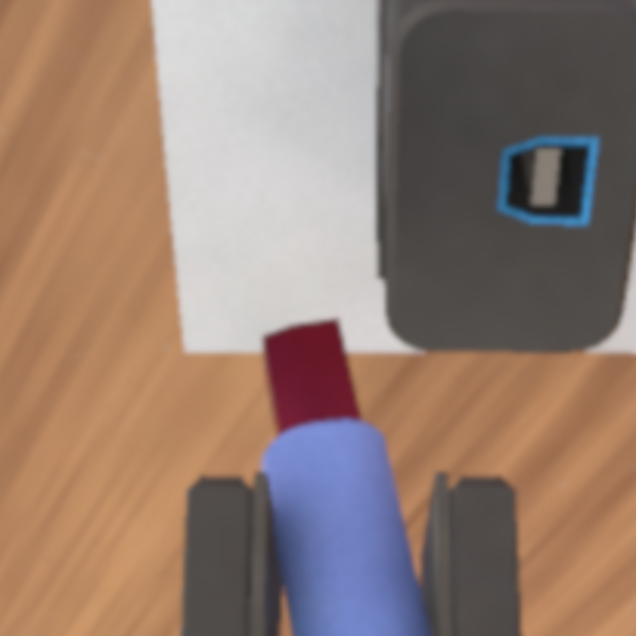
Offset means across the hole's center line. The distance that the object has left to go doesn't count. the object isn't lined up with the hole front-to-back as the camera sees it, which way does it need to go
forward, toward the camera
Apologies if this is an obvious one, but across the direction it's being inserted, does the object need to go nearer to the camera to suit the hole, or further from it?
nearer
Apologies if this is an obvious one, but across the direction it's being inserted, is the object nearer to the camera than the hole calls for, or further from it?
further
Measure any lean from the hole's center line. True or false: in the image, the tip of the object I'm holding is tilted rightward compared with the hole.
False
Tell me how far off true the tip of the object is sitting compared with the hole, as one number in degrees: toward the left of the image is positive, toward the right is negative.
9°
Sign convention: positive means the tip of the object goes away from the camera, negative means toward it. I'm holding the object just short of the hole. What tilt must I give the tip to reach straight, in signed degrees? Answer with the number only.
19
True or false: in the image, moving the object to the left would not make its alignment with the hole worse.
False
